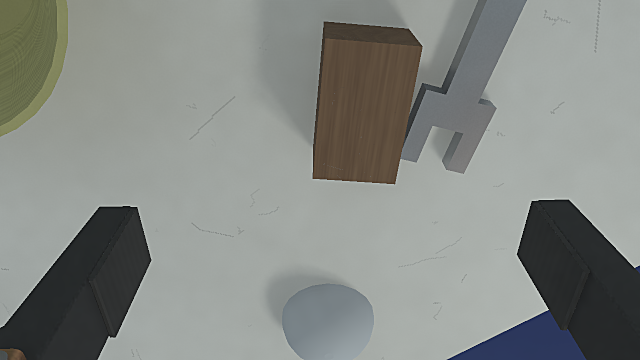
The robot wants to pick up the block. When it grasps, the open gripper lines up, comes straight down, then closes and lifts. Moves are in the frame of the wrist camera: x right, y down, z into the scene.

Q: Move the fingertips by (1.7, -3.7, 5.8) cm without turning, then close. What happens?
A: The fingers miss it, and close on air.

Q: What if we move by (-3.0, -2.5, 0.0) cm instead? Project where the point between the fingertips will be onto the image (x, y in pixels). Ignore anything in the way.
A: (228, 144)

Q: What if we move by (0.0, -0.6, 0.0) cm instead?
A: (334, 208)

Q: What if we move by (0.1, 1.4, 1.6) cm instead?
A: (335, 269)

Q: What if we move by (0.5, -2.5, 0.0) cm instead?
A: (351, 144)

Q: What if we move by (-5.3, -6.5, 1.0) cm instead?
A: (158, 14)

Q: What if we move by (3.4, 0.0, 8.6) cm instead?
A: (400, 210)

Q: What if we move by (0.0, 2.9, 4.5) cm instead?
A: (330, 294)
